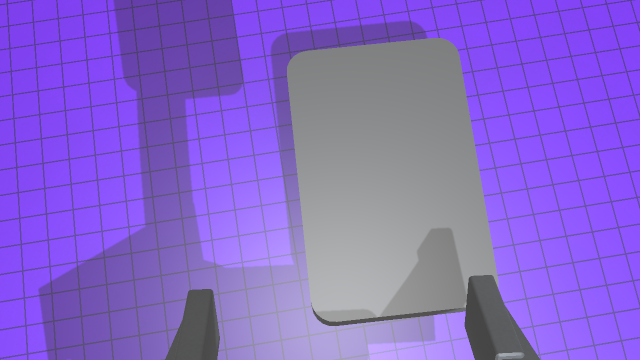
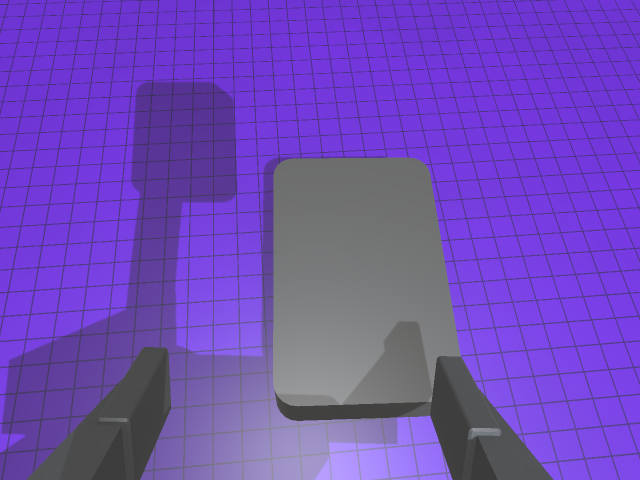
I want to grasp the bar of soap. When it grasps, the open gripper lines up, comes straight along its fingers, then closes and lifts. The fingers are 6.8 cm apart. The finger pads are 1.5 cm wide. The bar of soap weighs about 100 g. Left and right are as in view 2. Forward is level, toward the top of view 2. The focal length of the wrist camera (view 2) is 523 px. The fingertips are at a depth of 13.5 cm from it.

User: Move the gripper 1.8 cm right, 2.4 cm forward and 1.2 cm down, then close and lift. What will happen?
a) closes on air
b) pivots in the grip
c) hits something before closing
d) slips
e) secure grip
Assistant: d
